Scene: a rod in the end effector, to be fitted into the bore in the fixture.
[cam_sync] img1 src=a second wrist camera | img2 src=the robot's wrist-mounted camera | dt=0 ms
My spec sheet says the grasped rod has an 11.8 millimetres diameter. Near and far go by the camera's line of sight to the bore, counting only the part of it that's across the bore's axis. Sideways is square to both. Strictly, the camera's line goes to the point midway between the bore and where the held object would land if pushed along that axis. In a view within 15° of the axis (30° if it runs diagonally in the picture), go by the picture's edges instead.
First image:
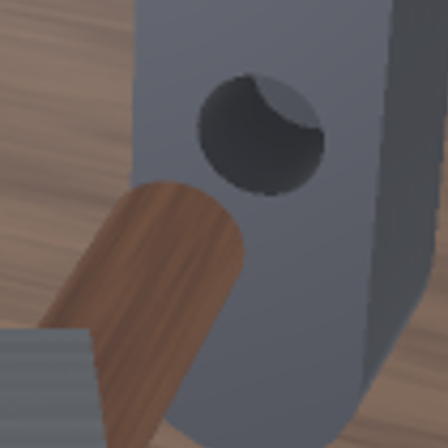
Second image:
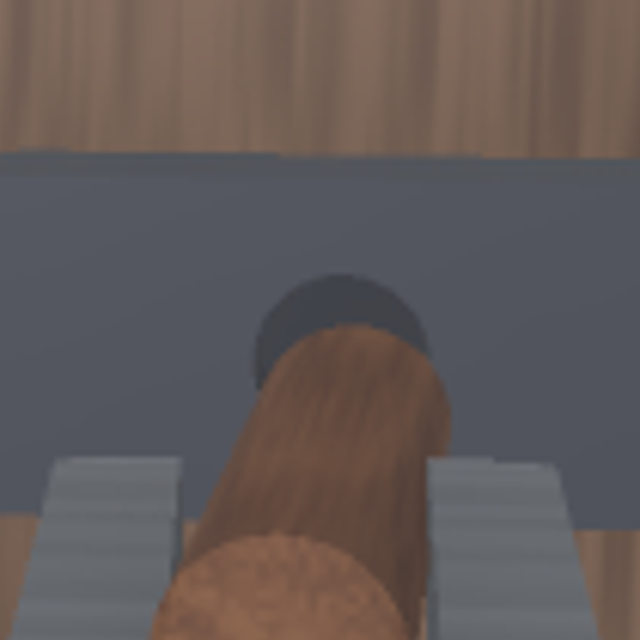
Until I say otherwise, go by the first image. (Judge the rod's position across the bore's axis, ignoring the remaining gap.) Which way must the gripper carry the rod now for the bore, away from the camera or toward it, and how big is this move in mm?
Away from the camera, 0.7 mm.

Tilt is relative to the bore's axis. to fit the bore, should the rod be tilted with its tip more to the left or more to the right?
right

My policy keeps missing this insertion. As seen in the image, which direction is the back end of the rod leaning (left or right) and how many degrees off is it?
Right, 5 degrees

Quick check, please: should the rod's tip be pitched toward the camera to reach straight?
No

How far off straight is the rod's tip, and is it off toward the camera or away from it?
2°, toward the camera
